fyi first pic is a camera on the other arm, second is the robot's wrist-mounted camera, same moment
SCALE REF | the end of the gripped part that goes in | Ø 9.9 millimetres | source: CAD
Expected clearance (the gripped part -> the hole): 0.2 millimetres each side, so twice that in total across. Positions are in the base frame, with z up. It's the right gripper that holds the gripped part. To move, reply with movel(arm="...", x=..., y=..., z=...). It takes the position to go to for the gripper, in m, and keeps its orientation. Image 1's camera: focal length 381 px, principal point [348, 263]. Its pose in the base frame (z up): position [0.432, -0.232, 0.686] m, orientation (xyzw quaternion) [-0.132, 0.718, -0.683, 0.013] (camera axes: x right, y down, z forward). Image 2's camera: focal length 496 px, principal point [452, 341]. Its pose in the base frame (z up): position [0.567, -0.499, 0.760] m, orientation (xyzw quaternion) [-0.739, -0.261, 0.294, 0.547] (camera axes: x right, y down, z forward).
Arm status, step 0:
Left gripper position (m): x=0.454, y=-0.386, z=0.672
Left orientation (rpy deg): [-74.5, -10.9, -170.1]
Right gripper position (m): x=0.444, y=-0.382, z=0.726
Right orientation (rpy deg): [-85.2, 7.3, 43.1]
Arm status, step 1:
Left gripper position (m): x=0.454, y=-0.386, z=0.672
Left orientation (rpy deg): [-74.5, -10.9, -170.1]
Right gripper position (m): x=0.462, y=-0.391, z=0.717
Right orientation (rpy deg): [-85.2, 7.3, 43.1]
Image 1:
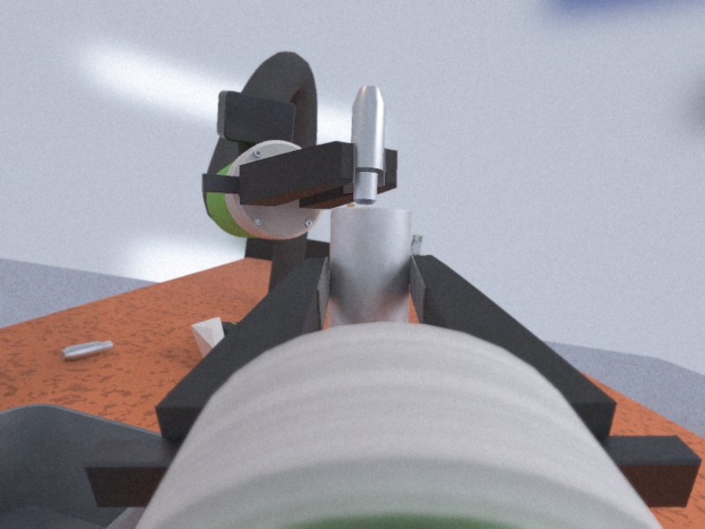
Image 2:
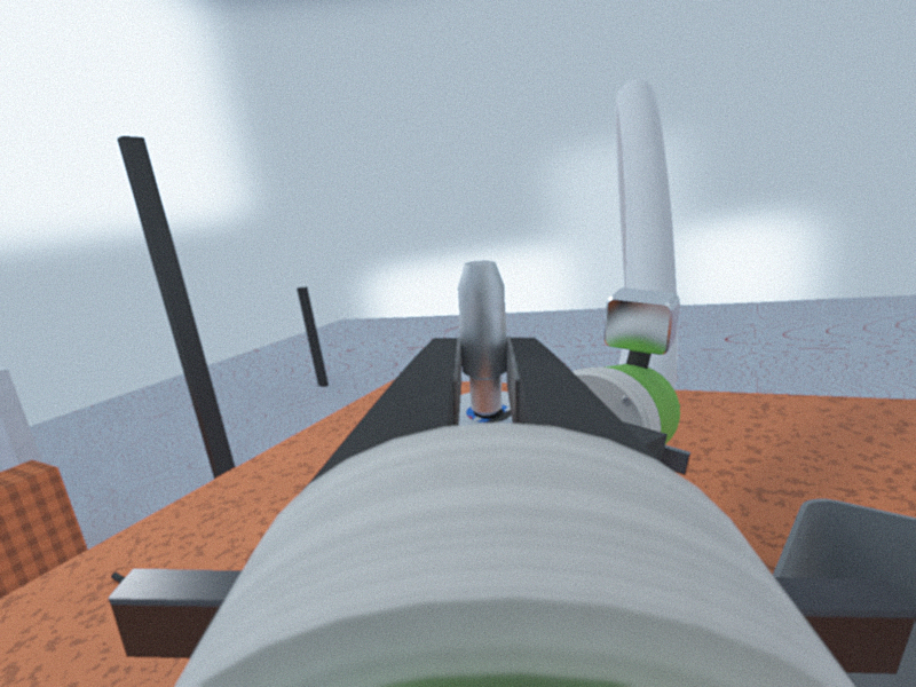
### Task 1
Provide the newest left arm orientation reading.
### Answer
[-74.5, -10.9, -170.1]

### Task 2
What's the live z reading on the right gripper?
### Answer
0.717
